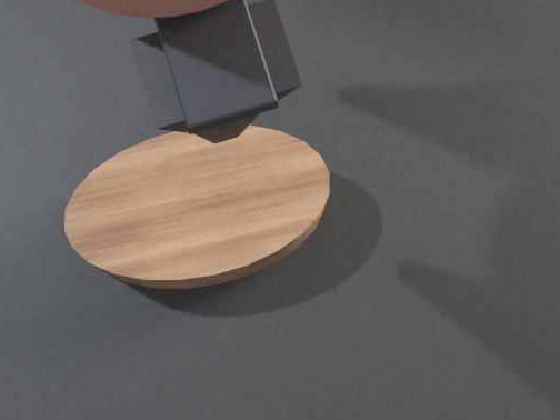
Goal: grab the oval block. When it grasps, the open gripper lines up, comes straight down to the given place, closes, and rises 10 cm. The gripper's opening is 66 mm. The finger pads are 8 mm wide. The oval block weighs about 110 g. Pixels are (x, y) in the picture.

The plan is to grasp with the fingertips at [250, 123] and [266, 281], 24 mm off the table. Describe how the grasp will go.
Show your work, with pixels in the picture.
Way in: clear.
The fingers overlap it by 14 mm from their tips.
Width at the pads: 54 mm
Once gripped, the pads press on it about 15° from head-on.
Weight: about 110 g
Center of mass: [200, 209], 24 mm horizontally from the middle of where it's gripped
The pads can hold that.
Answer: It's held firmly, and lifts cleanly.
